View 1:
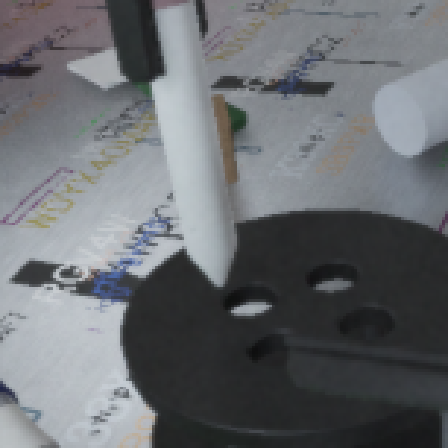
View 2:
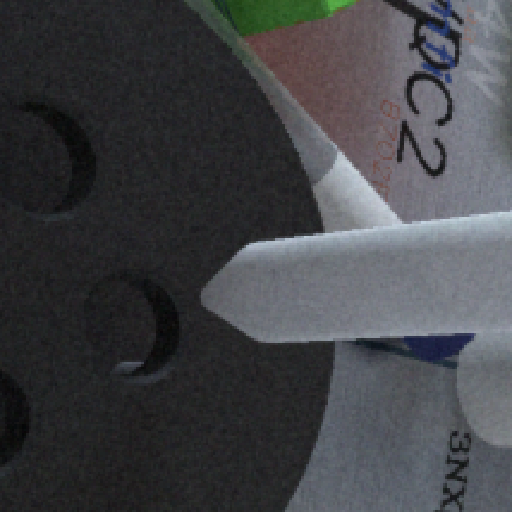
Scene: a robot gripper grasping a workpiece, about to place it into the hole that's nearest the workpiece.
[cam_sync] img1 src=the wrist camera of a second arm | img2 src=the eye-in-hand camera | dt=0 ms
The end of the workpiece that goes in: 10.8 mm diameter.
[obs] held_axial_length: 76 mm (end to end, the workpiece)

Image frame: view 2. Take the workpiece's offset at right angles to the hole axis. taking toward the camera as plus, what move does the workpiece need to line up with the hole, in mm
+5.2 mm
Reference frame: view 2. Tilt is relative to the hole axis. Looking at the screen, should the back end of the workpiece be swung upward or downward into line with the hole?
downward
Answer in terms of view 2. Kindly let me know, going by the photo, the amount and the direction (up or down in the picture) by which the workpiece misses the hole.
Up, 3.0 mm
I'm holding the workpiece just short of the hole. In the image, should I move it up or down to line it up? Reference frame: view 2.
down
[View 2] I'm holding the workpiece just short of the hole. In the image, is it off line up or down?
up
